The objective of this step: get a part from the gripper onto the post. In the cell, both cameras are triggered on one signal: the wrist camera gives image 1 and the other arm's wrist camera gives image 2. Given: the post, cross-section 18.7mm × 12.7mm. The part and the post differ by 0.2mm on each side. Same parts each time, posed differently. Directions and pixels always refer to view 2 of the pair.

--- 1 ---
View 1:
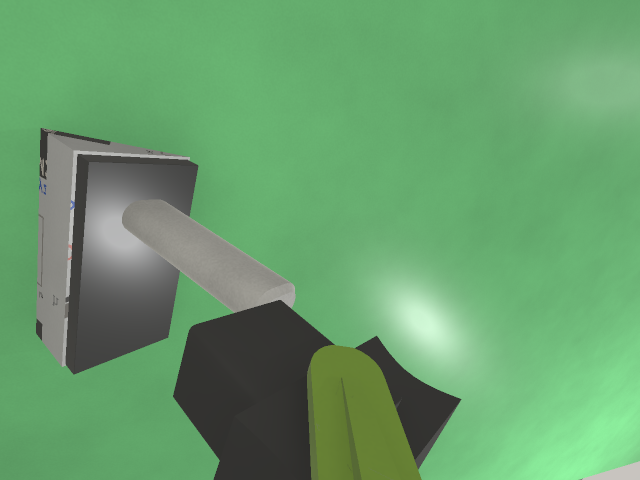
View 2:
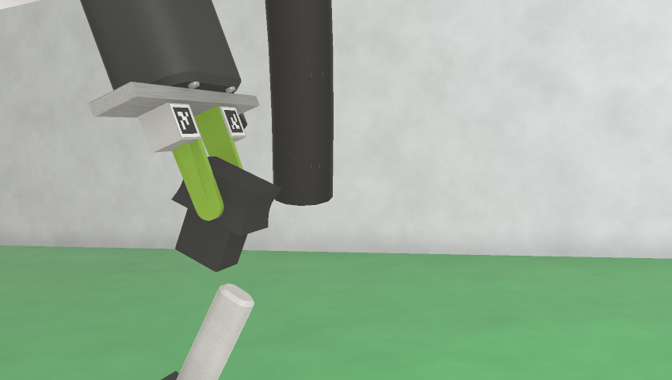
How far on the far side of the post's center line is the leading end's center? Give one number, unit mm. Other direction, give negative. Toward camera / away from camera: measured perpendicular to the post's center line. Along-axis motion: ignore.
10.4

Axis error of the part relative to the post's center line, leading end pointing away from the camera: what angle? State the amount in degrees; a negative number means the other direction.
0

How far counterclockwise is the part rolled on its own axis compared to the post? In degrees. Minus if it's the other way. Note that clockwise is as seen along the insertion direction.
-1
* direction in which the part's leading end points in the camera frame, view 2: [-0.34, 0.91, 0.23]
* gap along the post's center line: 5.5 mm

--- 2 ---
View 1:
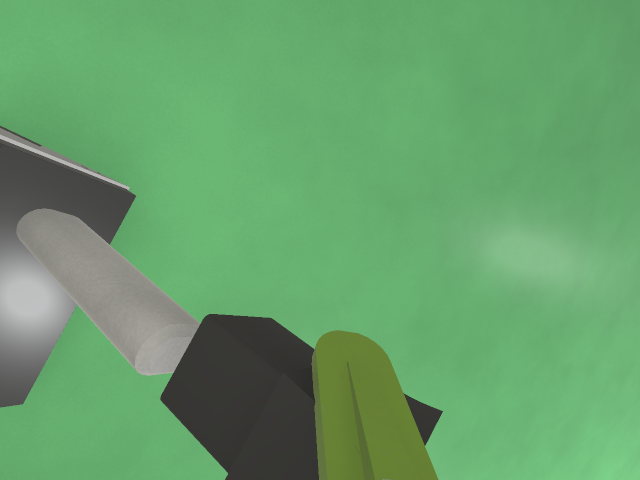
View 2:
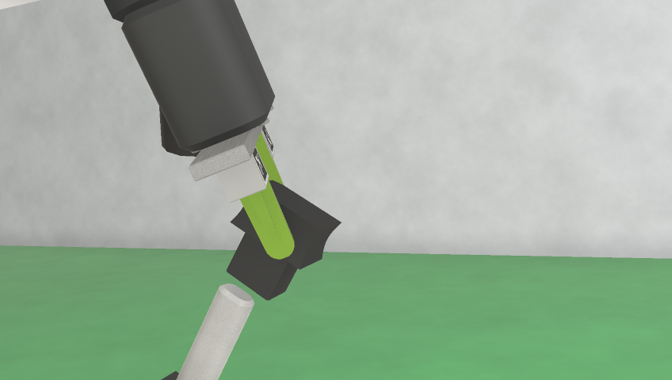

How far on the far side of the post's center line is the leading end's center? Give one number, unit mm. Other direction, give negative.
3.1

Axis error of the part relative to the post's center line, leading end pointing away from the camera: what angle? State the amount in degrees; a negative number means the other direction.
1

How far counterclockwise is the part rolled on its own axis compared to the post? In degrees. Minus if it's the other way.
0
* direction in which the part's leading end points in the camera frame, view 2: [-0.46, 0.86, 0.24]
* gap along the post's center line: 7.3 mm

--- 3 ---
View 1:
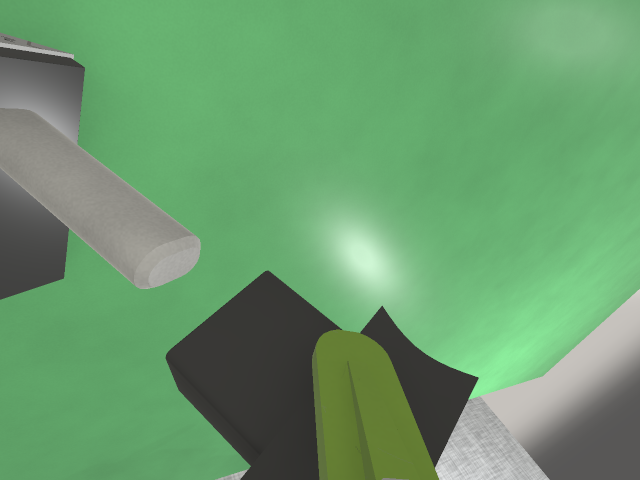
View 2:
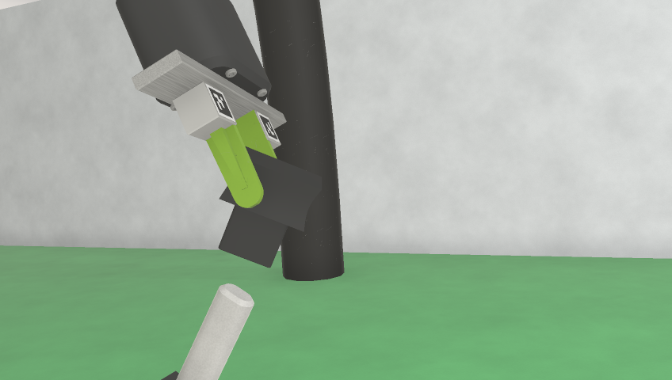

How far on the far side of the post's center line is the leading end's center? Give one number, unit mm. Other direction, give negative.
1.4

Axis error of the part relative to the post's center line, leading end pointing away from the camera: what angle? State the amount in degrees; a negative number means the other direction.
-1

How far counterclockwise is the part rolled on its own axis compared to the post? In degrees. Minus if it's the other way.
24
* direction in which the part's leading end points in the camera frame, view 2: [-0.39, 0.90, 0.21]
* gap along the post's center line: 19.7 mm

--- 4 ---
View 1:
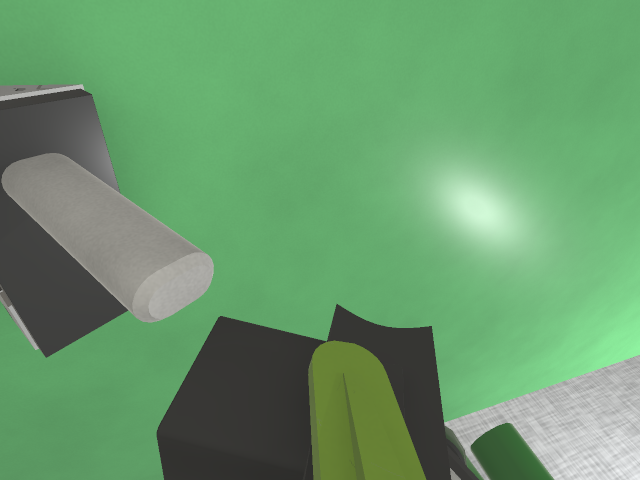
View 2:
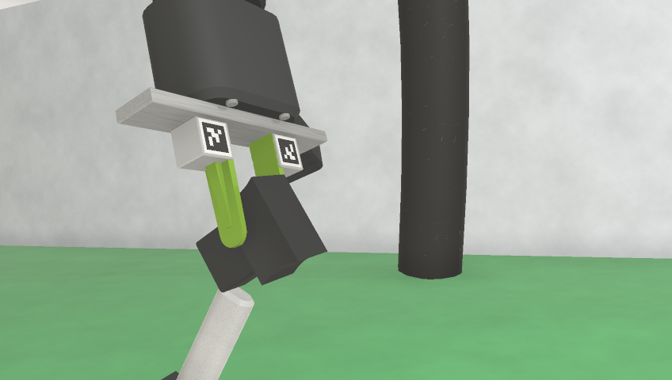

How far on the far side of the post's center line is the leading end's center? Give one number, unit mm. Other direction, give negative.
-8.0

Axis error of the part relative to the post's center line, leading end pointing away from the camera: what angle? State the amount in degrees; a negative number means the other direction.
16

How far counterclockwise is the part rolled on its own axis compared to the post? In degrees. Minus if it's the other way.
-4
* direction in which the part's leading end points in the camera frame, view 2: [-0.75, 0.52, 0.40]
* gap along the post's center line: 13.2 mm

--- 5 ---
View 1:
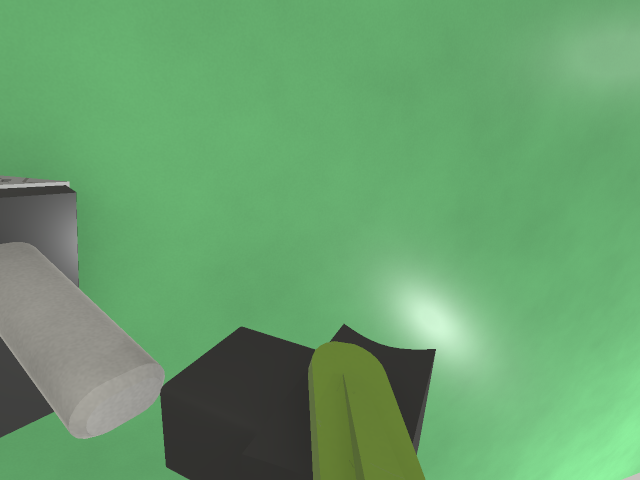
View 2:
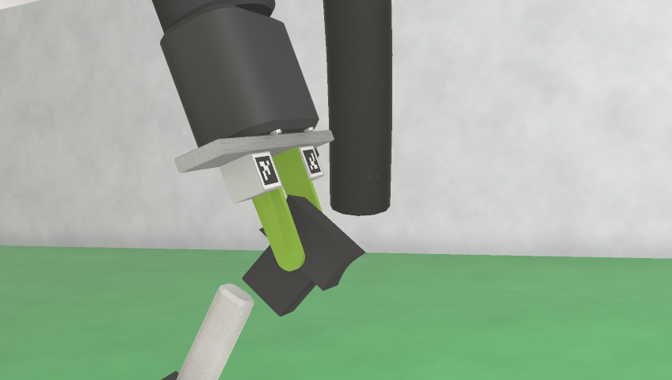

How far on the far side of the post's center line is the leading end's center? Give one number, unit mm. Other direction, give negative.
-4.3

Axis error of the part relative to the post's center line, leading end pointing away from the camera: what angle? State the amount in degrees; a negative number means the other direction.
-6

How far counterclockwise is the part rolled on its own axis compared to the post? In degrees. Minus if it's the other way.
0
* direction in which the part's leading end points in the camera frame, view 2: [-0.64, 0.76, 0.12]
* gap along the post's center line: 7.0 mm

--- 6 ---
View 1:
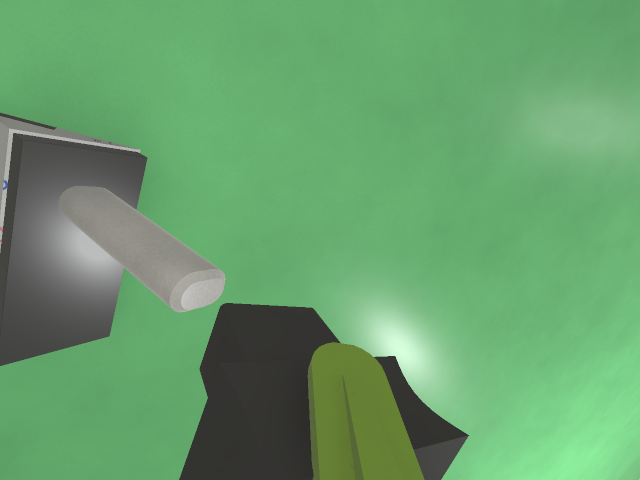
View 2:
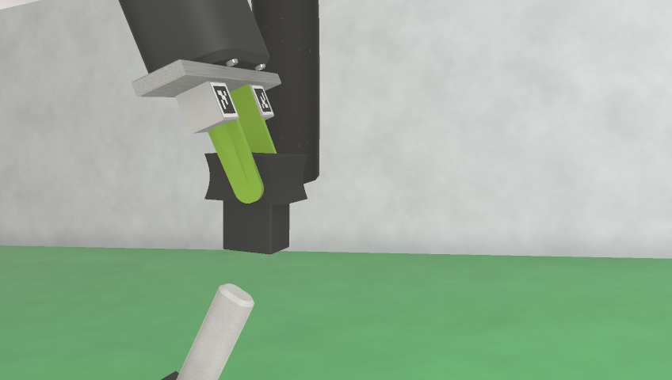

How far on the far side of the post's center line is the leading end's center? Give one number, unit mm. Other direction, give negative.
1.5

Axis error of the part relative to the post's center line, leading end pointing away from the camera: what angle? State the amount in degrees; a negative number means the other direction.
-9

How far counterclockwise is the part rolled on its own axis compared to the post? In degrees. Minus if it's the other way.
-1
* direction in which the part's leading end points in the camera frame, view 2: [-0.02, 0.99, 0.11]
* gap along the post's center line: 23.3 mm
